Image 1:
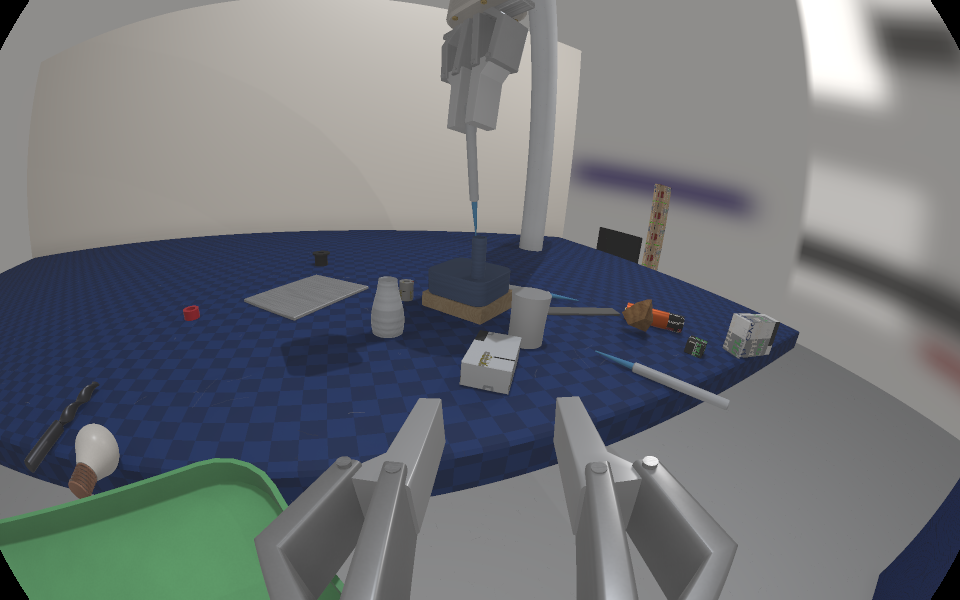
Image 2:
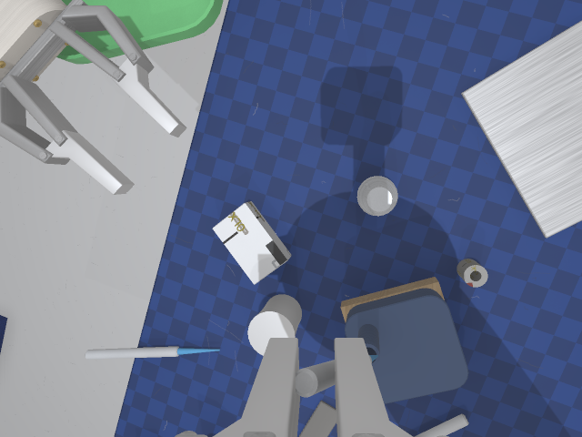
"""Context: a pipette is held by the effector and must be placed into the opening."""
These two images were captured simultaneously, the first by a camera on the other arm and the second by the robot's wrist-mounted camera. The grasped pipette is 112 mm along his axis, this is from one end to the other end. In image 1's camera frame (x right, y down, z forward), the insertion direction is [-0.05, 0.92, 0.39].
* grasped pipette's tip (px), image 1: (476, 235)
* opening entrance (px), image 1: (479, 237)
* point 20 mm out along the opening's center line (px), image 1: (481, 214)
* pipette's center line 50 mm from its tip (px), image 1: (473, 181)
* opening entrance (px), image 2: (368, 355)
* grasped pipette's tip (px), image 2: (377, 356)
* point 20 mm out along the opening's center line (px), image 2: (367, 370)
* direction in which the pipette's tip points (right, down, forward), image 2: [0.37, 0.25, 0.90]
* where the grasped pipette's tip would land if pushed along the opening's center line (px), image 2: (377, 355)
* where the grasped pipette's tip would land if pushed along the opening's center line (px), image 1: (476, 236)
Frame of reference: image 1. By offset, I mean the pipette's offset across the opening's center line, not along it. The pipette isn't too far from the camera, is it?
Yes, it is.
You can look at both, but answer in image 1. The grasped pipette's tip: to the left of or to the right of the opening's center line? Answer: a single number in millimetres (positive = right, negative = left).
-3.2
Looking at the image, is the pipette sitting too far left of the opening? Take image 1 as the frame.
Yes
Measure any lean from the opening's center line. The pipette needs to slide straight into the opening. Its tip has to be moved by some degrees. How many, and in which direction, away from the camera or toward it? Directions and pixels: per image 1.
19 degrees, toward the camera.
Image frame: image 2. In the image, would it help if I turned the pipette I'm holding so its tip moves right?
No
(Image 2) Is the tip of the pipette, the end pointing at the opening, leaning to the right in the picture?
Yes
